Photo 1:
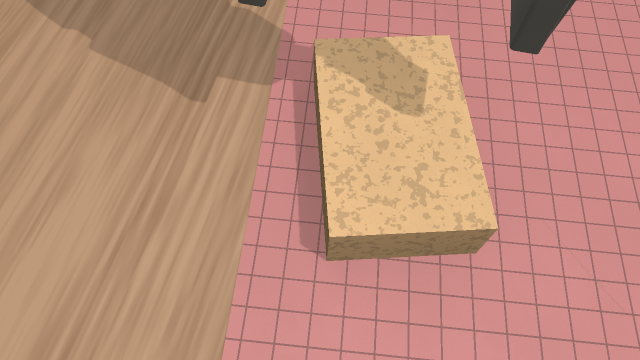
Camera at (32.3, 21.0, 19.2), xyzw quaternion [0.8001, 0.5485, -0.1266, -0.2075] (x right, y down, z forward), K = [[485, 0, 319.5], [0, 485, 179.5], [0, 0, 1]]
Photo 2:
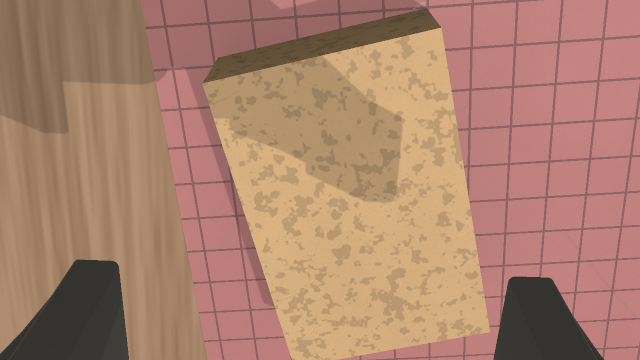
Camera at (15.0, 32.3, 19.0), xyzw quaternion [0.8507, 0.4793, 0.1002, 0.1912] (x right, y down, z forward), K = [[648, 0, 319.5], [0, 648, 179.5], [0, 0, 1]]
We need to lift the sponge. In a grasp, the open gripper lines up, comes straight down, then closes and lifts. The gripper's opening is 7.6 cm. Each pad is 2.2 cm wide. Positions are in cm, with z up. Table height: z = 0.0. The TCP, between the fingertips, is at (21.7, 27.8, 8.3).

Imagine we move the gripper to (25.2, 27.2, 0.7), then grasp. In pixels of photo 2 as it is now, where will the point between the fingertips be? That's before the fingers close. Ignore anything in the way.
(356, 259)

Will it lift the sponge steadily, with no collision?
No.

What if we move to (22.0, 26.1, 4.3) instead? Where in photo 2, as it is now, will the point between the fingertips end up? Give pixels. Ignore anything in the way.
(265, 260)
